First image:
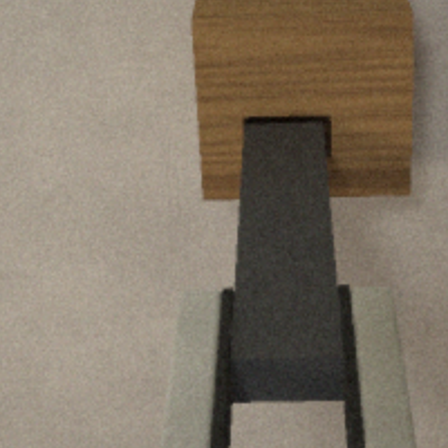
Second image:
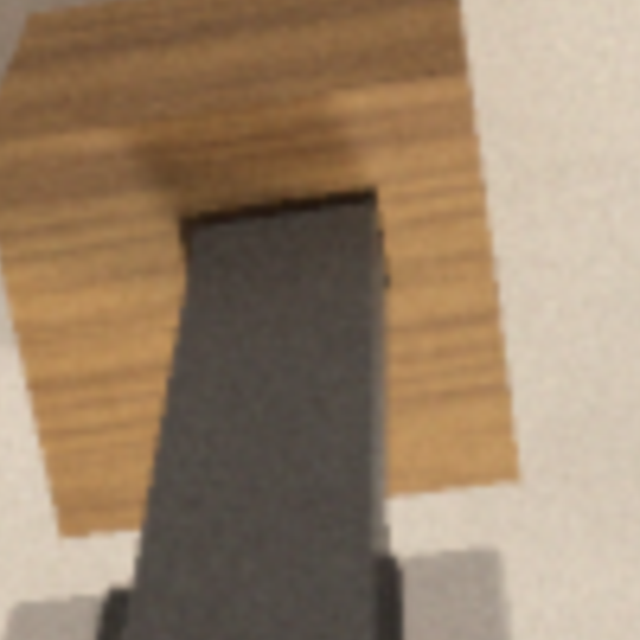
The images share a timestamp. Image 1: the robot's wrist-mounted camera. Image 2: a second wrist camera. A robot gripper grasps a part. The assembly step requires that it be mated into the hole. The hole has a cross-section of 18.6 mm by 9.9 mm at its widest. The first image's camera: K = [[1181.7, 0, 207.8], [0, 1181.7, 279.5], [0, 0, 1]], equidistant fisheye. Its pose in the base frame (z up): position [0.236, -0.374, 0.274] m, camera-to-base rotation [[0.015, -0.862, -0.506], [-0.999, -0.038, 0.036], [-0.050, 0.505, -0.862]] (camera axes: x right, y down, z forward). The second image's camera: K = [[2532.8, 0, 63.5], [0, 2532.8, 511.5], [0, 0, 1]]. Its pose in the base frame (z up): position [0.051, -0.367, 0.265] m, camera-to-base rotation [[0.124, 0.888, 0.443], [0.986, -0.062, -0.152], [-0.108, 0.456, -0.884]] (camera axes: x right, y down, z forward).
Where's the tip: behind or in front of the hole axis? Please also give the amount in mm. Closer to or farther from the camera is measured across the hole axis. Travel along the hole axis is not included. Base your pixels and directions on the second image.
in front, 0.2 mm
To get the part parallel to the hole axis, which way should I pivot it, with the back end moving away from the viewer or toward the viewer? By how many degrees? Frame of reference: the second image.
0 degrees
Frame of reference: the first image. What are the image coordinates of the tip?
(283, 140)
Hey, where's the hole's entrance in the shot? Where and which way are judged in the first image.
(287, 137)
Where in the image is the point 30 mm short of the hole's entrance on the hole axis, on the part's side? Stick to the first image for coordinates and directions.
(288, 200)
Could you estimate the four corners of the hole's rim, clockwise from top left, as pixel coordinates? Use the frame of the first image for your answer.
(242, 117), (330, 114), (331, 157), (244, 160)
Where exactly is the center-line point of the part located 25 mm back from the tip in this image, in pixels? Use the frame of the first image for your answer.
(284, 192)
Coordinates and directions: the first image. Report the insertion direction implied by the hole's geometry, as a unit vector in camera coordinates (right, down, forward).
[0.05, -0.50, 0.86]
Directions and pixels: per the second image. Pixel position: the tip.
(290, 255)
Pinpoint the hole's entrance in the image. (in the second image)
(283, 251)
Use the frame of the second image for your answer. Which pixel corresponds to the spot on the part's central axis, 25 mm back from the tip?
(281, 363)
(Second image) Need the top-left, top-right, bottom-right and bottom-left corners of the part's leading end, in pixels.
(195, 228), (374, 201), (386, 281), (209, 306)
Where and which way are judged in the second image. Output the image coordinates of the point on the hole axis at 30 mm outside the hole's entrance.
(271, 384)
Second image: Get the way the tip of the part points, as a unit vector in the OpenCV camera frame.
[0.11, -0.45, 0.89]
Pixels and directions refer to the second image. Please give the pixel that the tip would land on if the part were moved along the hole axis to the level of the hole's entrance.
(291, 249)
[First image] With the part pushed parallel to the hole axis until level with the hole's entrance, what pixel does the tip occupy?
(283, 137)
